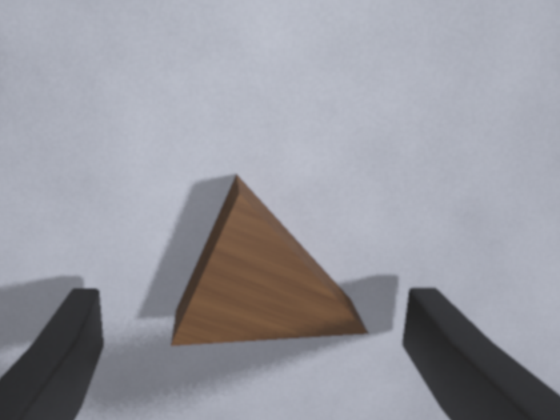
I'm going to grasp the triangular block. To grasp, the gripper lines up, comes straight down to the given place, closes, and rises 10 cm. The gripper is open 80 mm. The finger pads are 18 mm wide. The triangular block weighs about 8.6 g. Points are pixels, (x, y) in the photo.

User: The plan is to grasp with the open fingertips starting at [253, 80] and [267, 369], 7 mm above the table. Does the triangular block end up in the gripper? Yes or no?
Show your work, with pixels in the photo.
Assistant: Way in: clear.
The fingers overlap it by 7 mm from their tips.
Width at the pads: 39 mm
Once gripped, the pads press on it head-on.
Weight: about 8.6 g
Center of mass: [257, 277], 5 mm horizontally from the middle of where it's gripped
The pads can hold that.
Answer: Yes
